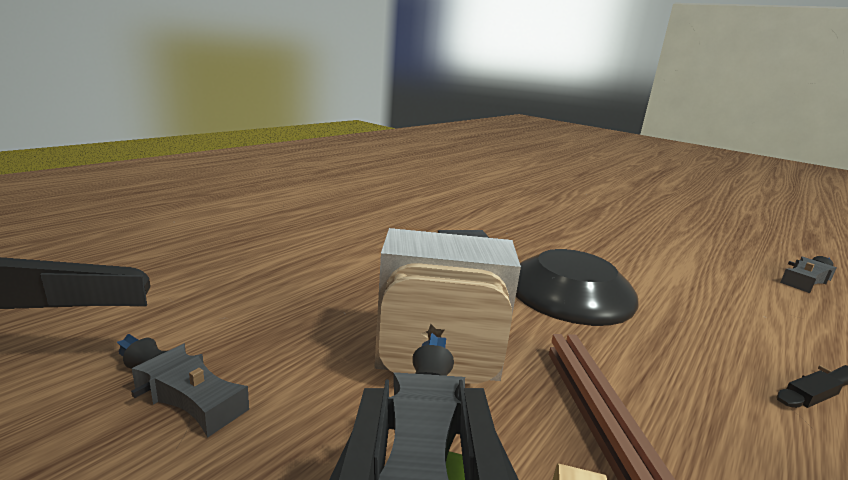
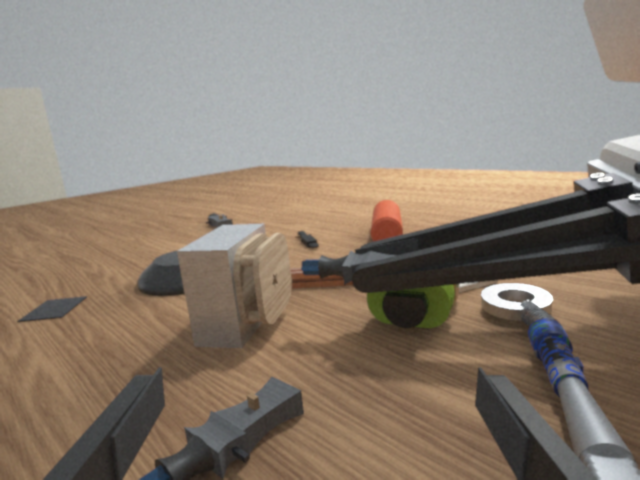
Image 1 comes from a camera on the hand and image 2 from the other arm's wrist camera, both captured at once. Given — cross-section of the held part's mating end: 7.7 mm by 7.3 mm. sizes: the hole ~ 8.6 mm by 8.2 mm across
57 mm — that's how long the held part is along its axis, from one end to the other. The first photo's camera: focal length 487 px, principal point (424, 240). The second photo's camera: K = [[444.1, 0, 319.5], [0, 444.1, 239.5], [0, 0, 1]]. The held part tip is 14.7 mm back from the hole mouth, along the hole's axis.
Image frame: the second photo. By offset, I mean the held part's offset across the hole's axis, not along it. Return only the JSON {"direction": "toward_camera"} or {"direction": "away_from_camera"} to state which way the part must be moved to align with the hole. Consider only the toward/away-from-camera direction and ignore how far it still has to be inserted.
{"direction": "away_from_camera"}
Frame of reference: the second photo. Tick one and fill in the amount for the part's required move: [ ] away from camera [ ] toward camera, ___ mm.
Away from camera, 1.9 mm
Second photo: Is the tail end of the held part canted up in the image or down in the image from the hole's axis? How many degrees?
1 deg down
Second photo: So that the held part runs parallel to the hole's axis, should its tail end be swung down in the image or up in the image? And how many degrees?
1 deg up
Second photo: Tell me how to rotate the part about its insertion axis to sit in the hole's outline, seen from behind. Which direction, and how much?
Clockwise, 5 degrees
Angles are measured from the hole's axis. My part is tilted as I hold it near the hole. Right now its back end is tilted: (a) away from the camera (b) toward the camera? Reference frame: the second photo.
b
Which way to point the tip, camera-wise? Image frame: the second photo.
Toward the camera.
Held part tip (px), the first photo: (435, 342)
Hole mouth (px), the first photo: (433, 334)
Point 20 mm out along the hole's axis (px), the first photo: (431, 372)
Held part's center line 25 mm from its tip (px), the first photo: (427, 397)
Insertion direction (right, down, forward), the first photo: [0.05, -0.37, 0.93]
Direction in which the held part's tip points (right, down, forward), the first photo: [0.10, -0.37, 0.93]
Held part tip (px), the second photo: (302, 266)
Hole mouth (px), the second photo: (275, 280)
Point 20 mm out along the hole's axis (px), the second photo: (314, 280)
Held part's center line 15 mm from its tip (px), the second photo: (333, 267)
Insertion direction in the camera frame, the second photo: [-0.97, 0.03, 0.24]
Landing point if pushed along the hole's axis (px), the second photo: (273, 267)
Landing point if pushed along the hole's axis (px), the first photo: (436, 317)
